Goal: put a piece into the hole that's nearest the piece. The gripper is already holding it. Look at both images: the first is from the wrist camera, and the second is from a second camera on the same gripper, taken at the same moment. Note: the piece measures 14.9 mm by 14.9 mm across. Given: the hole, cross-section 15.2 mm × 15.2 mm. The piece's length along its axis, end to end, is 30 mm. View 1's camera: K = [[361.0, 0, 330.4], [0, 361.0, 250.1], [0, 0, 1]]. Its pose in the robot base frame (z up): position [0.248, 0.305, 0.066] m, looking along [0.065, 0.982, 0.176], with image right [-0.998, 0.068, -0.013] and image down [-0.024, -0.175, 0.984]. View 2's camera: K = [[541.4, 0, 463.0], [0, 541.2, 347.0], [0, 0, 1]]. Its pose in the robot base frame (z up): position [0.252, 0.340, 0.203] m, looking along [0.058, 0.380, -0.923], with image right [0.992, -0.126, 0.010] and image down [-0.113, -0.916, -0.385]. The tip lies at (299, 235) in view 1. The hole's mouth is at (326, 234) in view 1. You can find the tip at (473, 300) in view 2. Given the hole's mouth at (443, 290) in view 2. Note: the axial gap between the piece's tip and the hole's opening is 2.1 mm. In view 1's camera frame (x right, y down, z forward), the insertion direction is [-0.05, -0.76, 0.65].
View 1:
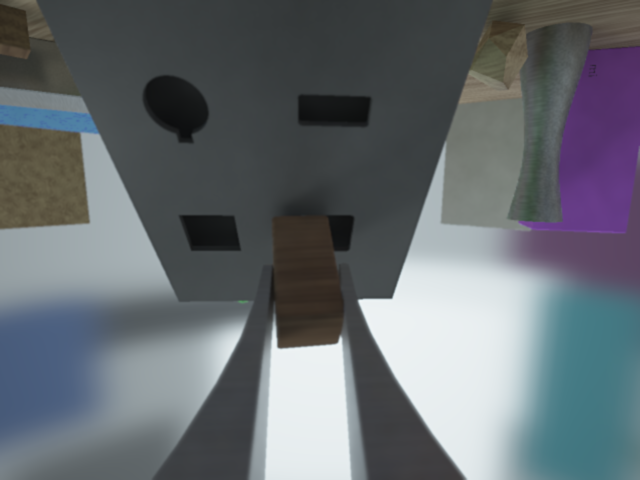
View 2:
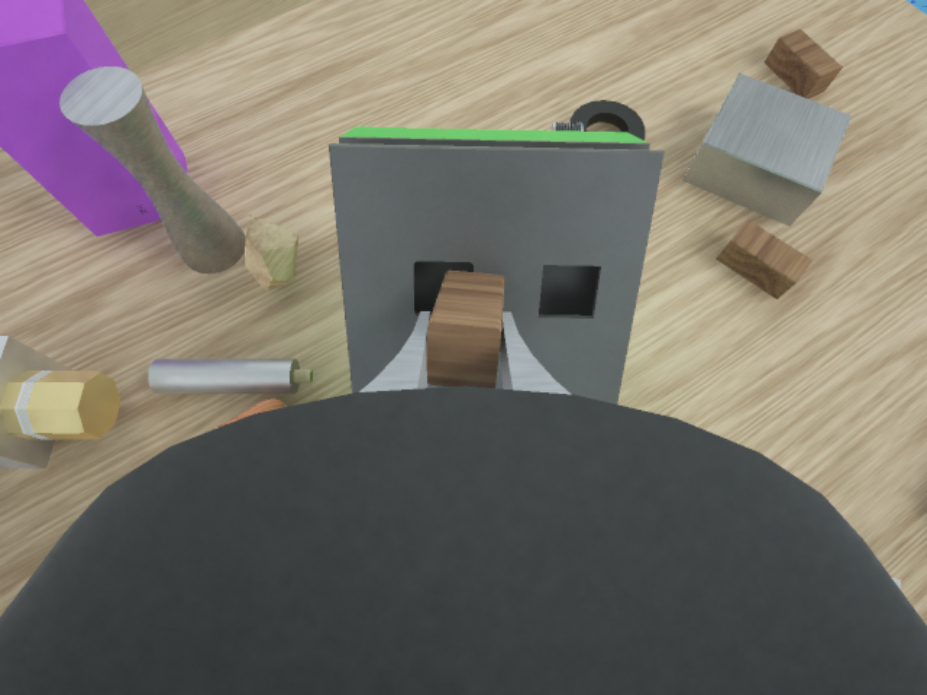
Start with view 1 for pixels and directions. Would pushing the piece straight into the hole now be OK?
Not yet. Swing the piece's tail end 5° to the left, pivoting on its tip. Roll it 3° anticlockwise, as seen from its tail end. Shift the piece 8 mm to the right and 2 mm further from the camera. Then guide it straight in.
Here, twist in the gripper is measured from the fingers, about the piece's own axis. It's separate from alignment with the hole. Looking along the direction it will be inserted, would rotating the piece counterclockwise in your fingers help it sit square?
Yes
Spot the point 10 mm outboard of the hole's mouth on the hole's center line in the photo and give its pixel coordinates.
(327, 261)
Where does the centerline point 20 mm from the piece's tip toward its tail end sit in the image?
(305, 295)
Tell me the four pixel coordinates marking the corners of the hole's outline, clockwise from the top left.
(299, 214), (355, 215), (349, 251), (299, 251)
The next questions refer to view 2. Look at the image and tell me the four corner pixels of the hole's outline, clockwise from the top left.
(413, 261), (474, 262), (472, 317), (414, 316)
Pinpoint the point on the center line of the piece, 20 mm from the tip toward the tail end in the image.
(466, 335)
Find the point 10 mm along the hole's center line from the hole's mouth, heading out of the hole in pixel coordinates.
(441, 305)
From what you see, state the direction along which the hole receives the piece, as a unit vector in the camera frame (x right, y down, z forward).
[0.01, -0.48, 0.88]
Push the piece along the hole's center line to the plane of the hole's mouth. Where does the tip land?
(473, 296)
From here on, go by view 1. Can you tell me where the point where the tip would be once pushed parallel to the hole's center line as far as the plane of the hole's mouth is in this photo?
(299, 229)
